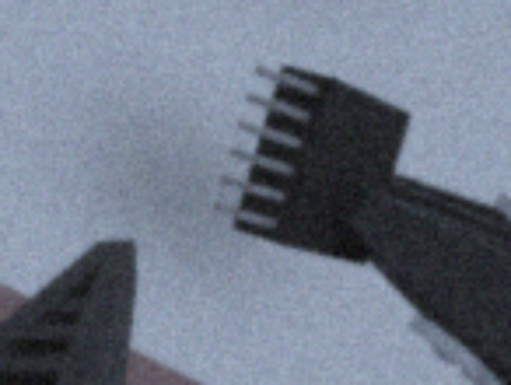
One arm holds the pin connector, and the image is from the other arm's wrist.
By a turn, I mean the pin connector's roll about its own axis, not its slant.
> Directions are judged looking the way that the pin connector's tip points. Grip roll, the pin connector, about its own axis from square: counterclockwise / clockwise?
Clockwise

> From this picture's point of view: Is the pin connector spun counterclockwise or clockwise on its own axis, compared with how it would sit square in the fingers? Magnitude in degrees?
16 degrees counterclockwise

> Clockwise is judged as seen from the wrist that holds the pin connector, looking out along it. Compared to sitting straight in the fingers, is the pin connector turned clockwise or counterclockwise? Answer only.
Clockwise
